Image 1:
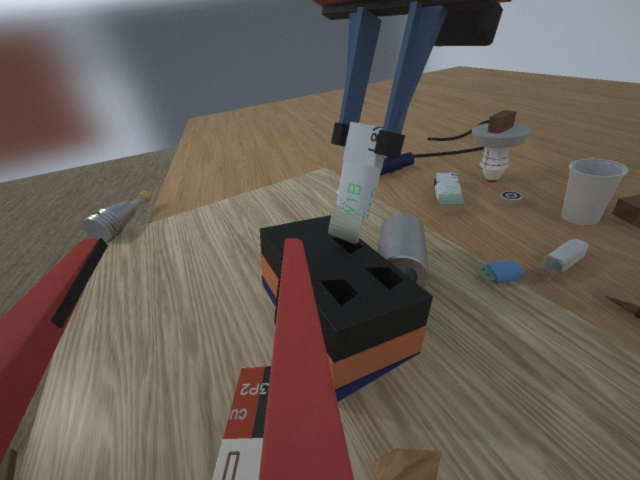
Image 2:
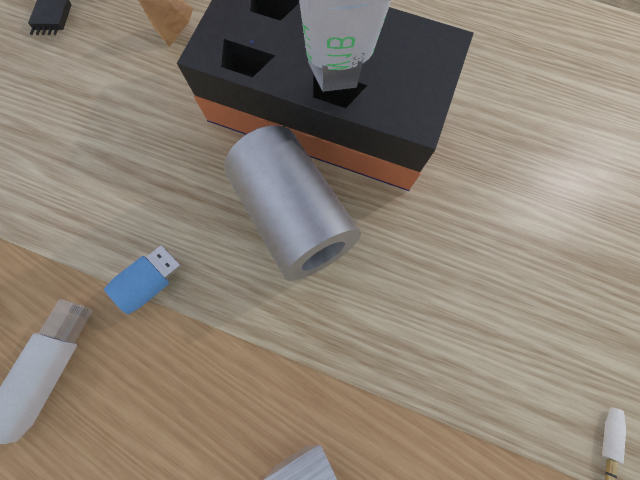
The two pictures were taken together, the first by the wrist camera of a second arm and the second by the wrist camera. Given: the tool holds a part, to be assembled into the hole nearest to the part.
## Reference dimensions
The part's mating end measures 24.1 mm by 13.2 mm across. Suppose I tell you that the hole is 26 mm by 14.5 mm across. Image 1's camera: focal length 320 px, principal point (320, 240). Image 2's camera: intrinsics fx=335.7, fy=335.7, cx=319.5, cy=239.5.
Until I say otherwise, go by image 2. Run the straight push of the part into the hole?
Not yet. Swing the part's tail end 13° away from the camera, pivoting on its leading end. Twist it 27° clockwise, as seen from its tail end. Shift the part 1 mm left and 3 mm toward the camera. Then push it straight in.
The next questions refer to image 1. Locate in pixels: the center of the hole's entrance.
(348, 243)
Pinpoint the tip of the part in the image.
(346, 237)
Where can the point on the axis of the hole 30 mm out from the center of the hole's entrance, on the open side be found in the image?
(352, 205)
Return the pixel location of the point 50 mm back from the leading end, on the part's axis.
(361, 168)
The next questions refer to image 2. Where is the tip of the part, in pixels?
(337, 75)
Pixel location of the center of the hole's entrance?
(334, 89)
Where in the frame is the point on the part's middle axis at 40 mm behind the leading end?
(344, 12)
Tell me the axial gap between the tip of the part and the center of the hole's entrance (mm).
6 mm
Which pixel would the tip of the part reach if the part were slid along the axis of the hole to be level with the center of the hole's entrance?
(337, 84)
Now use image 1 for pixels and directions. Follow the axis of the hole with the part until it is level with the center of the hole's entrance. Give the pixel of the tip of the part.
(345, 244)
